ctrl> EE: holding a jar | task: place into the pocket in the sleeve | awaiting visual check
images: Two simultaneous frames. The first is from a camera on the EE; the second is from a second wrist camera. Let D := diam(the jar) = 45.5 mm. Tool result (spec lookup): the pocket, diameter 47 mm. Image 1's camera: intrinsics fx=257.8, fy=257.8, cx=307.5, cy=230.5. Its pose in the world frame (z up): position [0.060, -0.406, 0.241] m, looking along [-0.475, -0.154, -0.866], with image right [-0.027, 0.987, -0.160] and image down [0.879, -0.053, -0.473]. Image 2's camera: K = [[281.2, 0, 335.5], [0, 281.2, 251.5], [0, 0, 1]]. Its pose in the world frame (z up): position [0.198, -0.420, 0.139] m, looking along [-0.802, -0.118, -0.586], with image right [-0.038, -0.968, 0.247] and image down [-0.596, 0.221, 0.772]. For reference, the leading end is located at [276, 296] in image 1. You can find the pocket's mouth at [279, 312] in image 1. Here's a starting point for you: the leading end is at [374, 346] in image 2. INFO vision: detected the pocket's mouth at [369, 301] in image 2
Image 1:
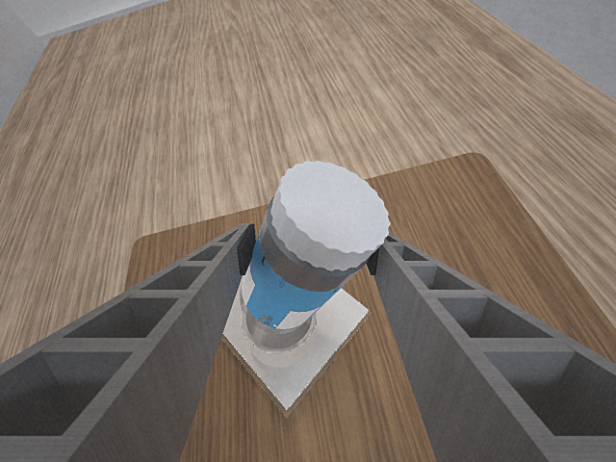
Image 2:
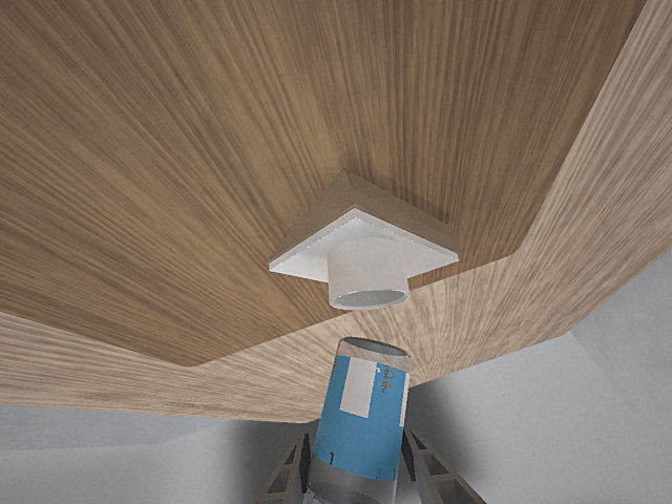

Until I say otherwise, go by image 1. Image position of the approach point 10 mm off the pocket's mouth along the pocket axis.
[278, 306]
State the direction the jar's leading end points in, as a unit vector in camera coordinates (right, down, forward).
[-0.34, 0.58, 0.75]
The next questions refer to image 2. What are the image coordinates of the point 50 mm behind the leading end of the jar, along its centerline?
[358, 439]
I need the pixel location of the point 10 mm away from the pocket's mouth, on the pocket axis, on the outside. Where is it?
[371, 316]
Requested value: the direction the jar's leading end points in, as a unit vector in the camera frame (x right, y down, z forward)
[0.24, -0.87, 0.43]
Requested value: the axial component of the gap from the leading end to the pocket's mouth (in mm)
30 mm
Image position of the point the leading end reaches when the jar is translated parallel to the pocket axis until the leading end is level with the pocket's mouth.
[369, 300]
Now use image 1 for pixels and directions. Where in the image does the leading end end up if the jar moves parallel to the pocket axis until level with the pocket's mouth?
[279, 316]
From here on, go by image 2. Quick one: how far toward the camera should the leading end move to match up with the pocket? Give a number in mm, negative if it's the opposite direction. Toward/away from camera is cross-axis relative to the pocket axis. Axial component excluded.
-2
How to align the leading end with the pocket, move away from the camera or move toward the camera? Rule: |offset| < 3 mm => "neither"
neither
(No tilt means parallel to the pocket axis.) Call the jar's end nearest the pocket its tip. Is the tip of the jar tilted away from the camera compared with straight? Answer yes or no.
yes
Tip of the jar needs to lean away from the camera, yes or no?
No
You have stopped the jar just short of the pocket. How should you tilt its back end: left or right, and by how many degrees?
Right, 17°
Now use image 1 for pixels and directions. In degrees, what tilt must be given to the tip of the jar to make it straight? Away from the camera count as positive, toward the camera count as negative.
-6°
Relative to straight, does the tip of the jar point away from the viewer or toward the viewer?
away
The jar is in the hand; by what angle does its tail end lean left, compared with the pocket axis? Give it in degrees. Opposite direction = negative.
-17
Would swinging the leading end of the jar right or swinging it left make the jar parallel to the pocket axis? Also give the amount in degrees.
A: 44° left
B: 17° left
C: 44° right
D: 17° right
D
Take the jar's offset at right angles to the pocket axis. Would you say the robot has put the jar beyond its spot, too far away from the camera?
No
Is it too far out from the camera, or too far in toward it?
Too far in toward the camera, 2 mm.
